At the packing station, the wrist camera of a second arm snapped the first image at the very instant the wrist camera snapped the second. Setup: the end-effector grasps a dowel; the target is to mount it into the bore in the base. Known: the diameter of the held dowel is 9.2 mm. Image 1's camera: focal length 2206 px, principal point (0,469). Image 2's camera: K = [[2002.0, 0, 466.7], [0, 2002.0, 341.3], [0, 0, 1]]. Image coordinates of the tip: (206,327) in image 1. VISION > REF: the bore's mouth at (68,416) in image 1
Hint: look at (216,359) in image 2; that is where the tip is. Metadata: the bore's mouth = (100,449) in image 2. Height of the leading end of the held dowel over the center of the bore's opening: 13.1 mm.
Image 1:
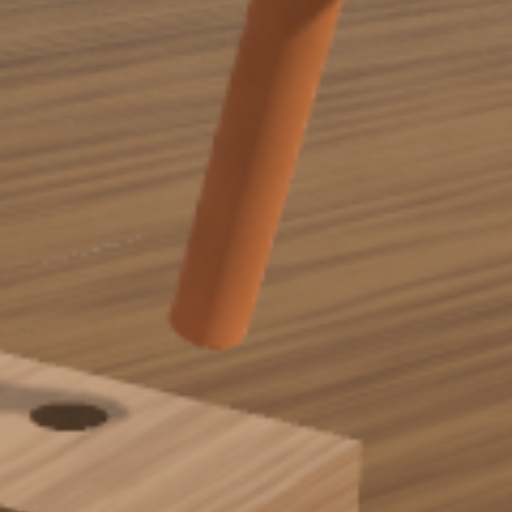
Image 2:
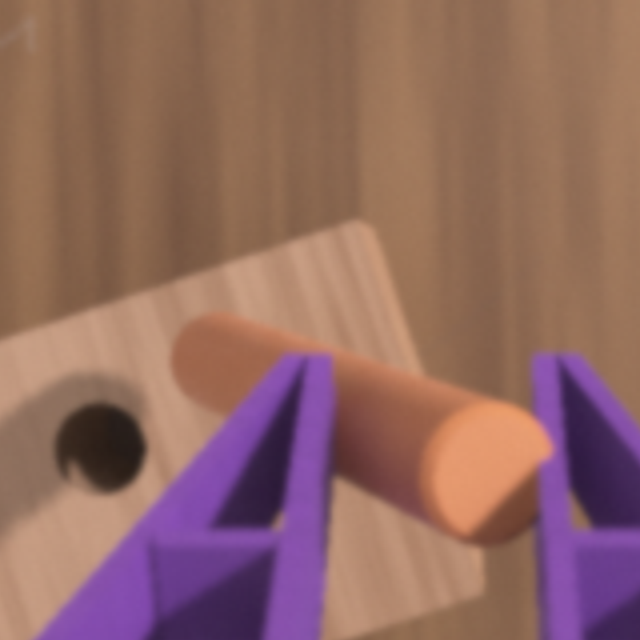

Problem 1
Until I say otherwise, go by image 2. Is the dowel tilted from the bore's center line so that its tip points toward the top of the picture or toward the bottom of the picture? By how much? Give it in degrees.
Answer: Up, 4°

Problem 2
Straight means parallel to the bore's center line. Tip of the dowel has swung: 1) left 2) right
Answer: 1

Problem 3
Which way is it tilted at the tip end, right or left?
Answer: left

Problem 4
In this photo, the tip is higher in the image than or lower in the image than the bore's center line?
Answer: Higher

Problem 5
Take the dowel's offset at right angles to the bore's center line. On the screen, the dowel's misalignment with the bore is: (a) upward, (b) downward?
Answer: (a) upward
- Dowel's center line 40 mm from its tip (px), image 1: (288,28)
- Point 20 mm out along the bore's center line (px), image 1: (70,256)
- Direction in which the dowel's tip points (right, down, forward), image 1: [-0.15, 0.73, 0.67]
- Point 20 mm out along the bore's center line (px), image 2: (60,467)
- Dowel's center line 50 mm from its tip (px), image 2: (389,432)
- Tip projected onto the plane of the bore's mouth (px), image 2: (232,354)
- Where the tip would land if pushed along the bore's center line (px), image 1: (202,433)

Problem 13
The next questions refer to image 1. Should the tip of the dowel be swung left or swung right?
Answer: It should be swung right.

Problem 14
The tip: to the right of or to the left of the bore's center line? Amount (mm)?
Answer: Right, 15.9 mm

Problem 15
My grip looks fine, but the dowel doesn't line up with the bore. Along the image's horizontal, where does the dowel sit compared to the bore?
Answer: To the right of it.
